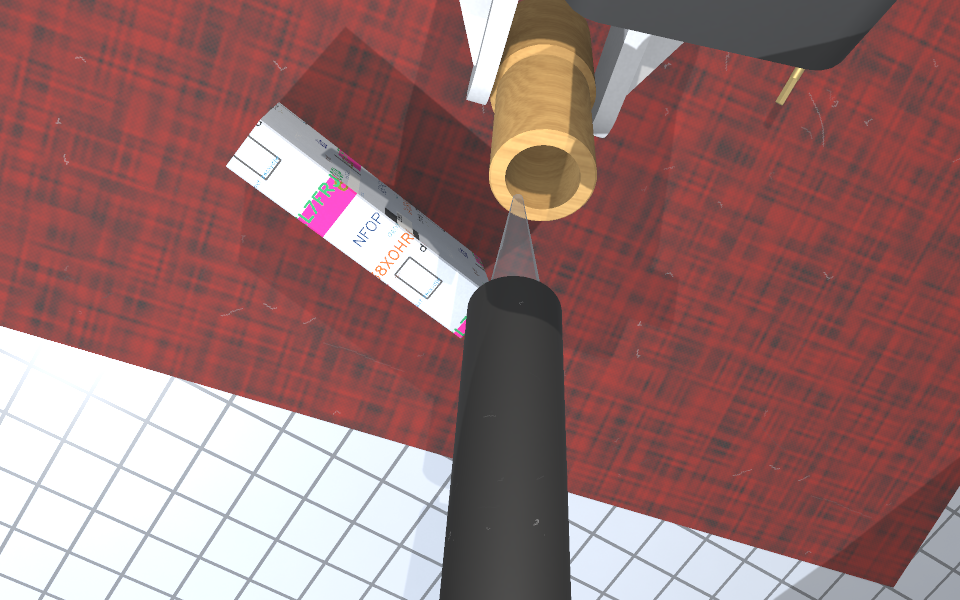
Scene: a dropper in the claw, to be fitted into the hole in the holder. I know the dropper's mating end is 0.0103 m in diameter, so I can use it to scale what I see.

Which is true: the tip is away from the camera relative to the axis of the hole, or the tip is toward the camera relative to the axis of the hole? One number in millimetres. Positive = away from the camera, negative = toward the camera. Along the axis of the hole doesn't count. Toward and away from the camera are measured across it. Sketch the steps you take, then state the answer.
Tip at (517, 198), hole at (542, 178)
Gap along the axis ≈ 6.0 mm
Pushed straight in, it lands at (518, 181)
Its miss has a component of 3.9 px away from the camera
Scale that way ≈ 4.13 px/mm
Offset = 3.9 / 4.13 = 0.9 mm
Answer: 0.9
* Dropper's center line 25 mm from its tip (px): (515, 277)
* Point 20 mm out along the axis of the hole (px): (542, 236)
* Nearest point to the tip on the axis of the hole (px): (542, 194)
